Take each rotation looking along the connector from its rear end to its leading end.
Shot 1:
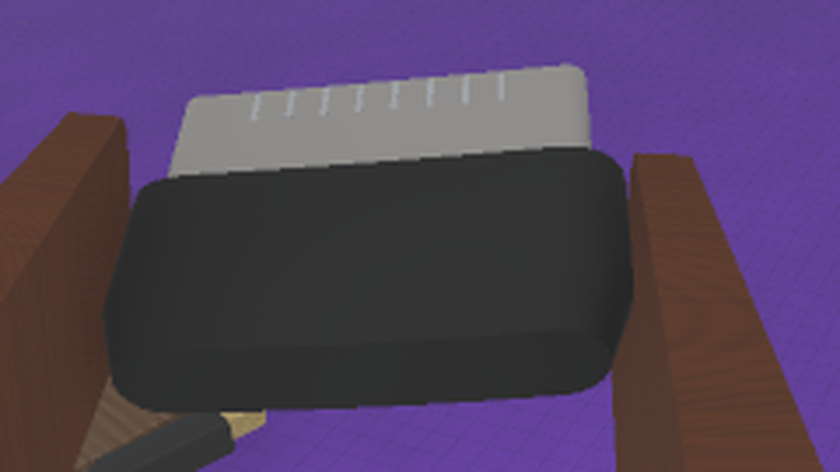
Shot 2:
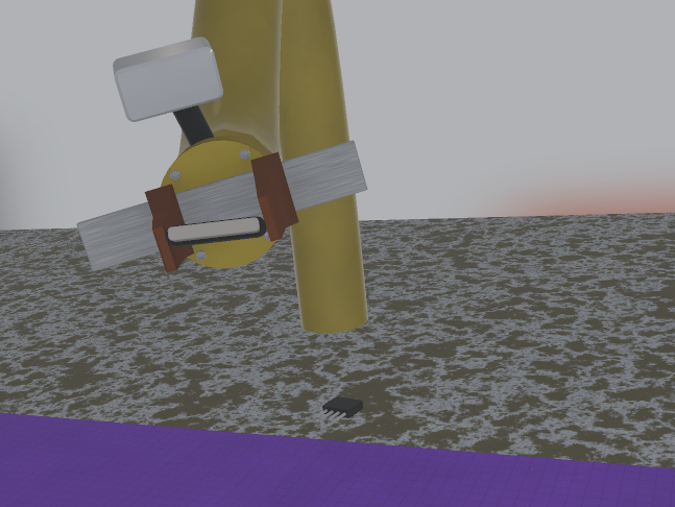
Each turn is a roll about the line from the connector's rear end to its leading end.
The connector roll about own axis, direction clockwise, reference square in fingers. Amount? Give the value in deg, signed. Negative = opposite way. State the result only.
-10
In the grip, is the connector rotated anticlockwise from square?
yes
